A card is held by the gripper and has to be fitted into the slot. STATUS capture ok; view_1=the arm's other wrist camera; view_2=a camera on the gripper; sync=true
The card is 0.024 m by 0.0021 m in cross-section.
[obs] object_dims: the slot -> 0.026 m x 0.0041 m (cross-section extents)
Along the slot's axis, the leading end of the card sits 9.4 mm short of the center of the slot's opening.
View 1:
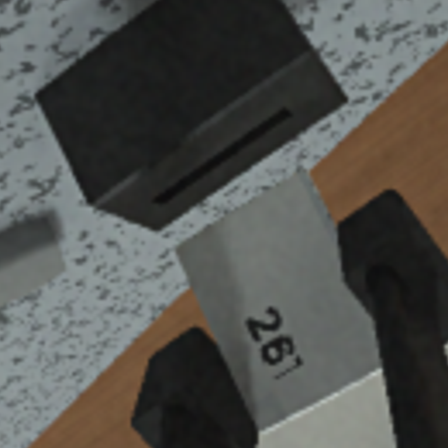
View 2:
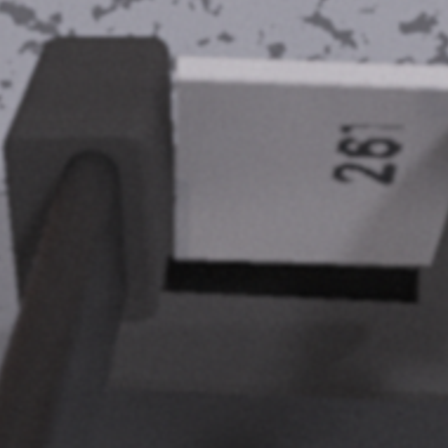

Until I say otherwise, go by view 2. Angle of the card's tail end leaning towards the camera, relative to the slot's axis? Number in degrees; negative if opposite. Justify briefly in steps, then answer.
Leading end at [304, 252]
30 mm back along its center line: [330, 85]
If it were straight, that would be at [304, 83]
The difference has a component of 2.0 px closer to the camera
At about 10.83 px/mm, that's 2.0 / 10.83 = 0.2 mm
Its tail end leans asin(0.2 / 30) = 0° that way
=> 0

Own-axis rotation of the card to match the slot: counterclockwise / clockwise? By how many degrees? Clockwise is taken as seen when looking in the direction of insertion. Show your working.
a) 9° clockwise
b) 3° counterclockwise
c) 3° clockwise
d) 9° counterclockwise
Across its leading end, its midline runs from [176, 248] to [429, 255]
Matched to the slot, that would run from [177, 242] to [429, 261]
So it's rolled about 3° counterclockwise
=> c

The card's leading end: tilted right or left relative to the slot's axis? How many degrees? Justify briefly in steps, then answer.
Leading end at [304, 252]
30 mm back along its center line: [330, 85]
If it were straight, that would be at [304, 83]
The difference has a component of 26.0 px right
At about 12.78 px/mm, that's 26.0 / 12.78 = 2.0 mm
Its tail end leans asin(2.0 / 30) = 4° that way, so its leading end points left
=> Left, 4°

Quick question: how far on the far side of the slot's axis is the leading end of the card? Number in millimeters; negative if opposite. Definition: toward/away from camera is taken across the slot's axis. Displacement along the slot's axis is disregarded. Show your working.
View 2: leading end at [304, 252], slot at [290, 279]
View 1: leading end at [238, 208], slot at [221, 157]
Let g be the gap along the axis, d the offset away from view 2's camera, and s the offset to the right in view 2
s ≈ 1.3 mm
In view 2 it looks 2.6 mm out along the axis: 0.42 g + 0.91 d - 0.01 s = 2.6
In view 1 it looks 8.1 mm out along the axis: 0.91 g + 0.4 d + 0.1 s = 8.1
Solving: g = 9.4 mm, d = -1.5 mm
=> -1.5
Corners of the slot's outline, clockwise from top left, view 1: [150, 200], [285, 106], [293, 114], [161, 205]
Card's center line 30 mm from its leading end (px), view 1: [325, 385]
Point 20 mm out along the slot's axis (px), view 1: [283, 262]
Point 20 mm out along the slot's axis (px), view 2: [288, 184]
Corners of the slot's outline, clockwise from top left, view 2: [163, 255], [419, 267], [419, 304], [159, 292]
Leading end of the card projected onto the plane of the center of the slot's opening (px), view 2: [303, 293]
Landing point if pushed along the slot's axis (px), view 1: [210, 160]
